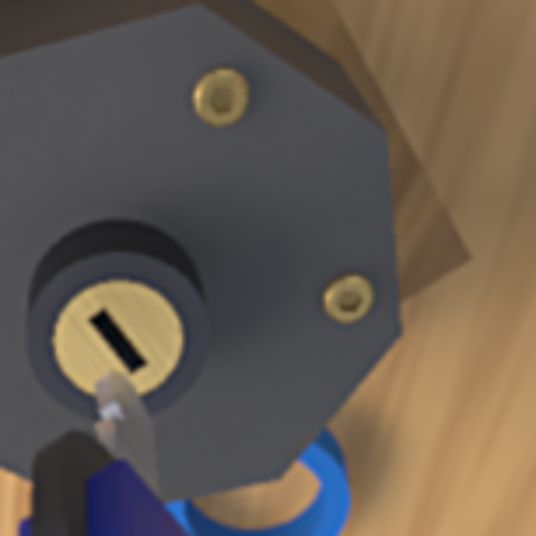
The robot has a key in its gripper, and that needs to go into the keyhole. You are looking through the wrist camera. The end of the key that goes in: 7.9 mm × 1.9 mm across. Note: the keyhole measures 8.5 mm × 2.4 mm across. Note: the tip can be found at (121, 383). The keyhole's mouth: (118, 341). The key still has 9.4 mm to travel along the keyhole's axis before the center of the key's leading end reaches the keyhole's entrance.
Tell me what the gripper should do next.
It's lined up and straight, so guide it straight in.
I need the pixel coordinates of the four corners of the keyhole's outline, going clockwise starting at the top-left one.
(86, 319), (104, 306), (149, 363), (131, 375)
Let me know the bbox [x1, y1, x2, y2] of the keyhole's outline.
[86, 306, 149, 375]
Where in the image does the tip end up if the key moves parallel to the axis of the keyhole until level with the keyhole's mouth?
(118, 342)
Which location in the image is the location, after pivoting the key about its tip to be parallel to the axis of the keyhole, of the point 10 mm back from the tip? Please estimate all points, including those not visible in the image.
(124, 434)
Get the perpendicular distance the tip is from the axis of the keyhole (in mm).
0.0 mm
